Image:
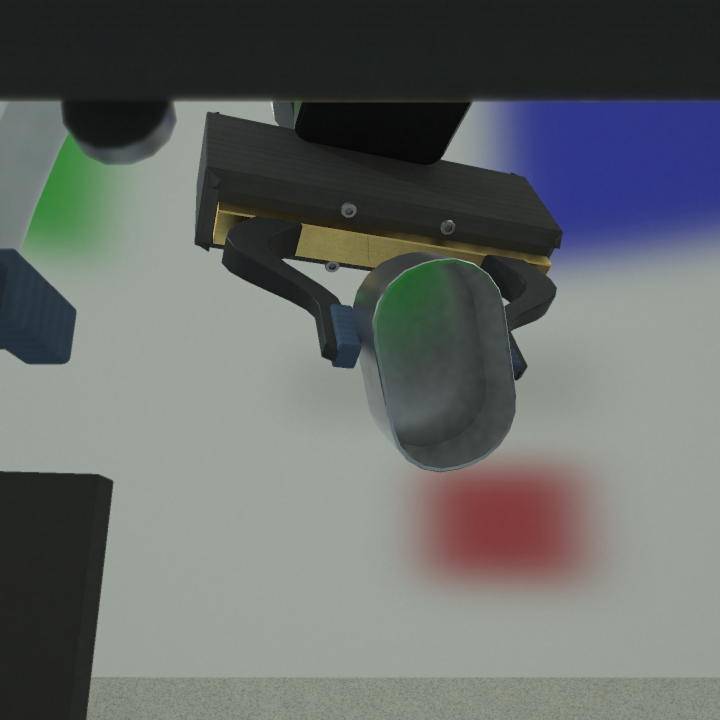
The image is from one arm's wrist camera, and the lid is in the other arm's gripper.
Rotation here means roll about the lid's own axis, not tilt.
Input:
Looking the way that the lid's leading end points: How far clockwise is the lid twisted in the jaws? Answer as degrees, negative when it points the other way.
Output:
21

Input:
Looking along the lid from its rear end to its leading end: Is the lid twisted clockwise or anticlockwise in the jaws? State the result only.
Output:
clockwise

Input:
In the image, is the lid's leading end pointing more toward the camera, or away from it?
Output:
toward
